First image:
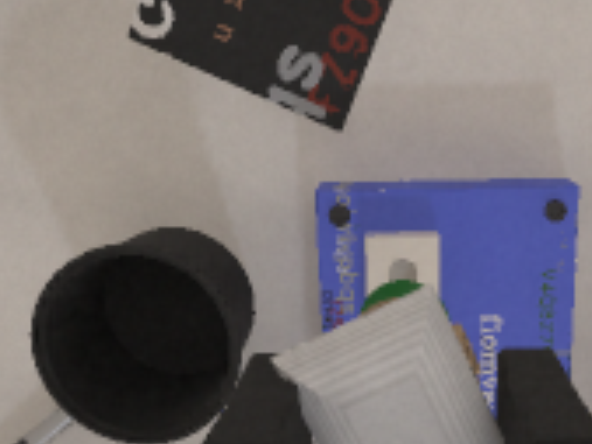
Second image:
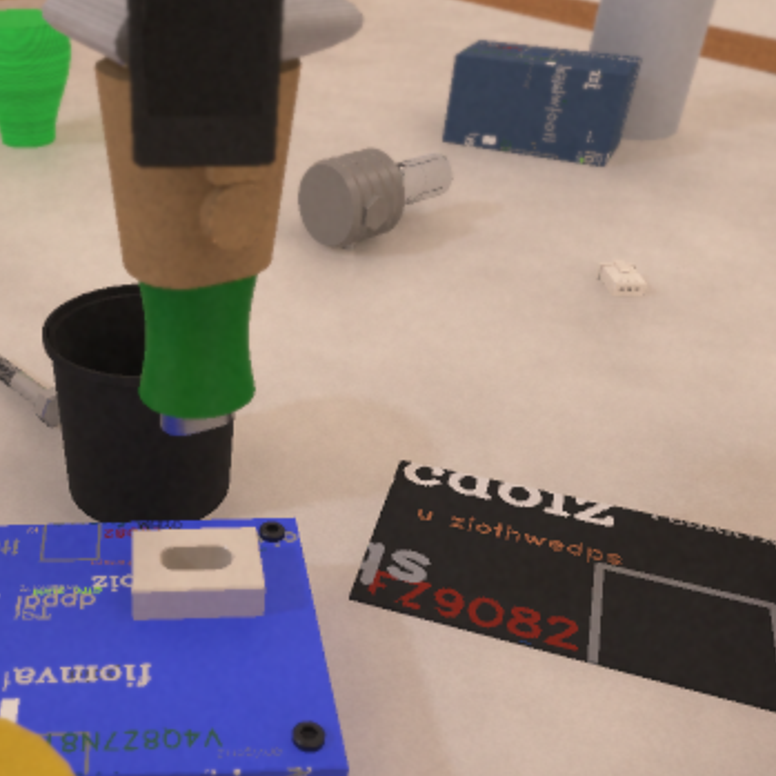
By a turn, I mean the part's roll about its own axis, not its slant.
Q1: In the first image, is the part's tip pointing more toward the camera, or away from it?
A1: Away
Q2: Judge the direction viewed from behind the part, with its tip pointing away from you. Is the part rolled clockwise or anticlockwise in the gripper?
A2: Anticlockwise
